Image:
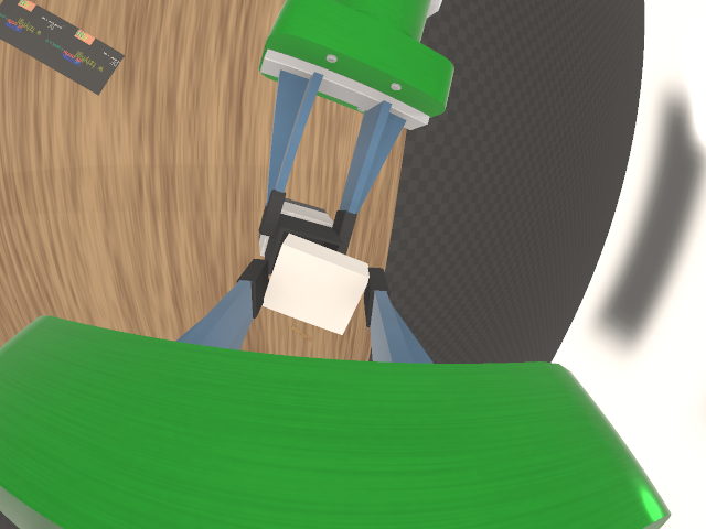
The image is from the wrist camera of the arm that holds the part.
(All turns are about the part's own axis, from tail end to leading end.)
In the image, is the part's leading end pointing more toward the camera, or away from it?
Away
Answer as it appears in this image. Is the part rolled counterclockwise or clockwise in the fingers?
Clockwise
